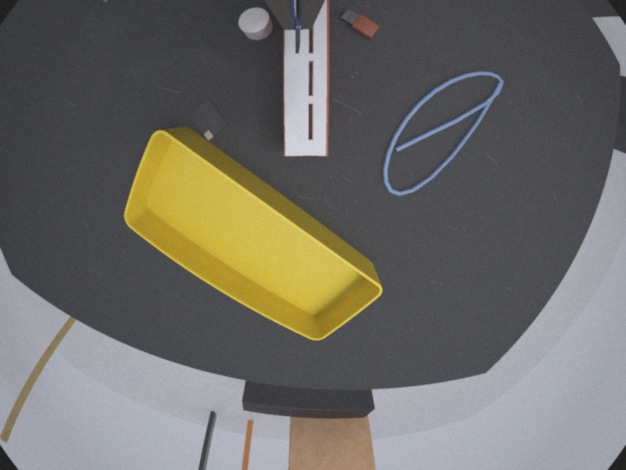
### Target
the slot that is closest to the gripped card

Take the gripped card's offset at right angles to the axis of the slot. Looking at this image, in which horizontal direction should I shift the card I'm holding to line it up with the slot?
To the right.
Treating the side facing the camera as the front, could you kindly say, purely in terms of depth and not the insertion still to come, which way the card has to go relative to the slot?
Toward the back
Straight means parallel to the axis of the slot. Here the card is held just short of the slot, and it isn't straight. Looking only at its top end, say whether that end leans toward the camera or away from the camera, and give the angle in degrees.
Toward the camera, 8°
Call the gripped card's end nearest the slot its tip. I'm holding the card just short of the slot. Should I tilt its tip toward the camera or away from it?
Toward the camera.
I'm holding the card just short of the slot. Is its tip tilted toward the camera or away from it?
Away from the camera.
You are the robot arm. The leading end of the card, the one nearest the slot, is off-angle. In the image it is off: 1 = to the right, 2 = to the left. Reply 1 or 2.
2
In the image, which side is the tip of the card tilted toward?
Left
